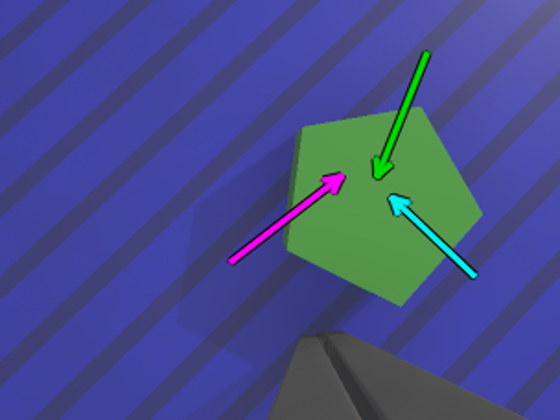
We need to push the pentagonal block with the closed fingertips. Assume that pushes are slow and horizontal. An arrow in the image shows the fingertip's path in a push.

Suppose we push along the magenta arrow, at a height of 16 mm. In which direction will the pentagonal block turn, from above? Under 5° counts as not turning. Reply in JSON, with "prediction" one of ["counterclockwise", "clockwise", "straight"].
{"prediction": "clockwise"}
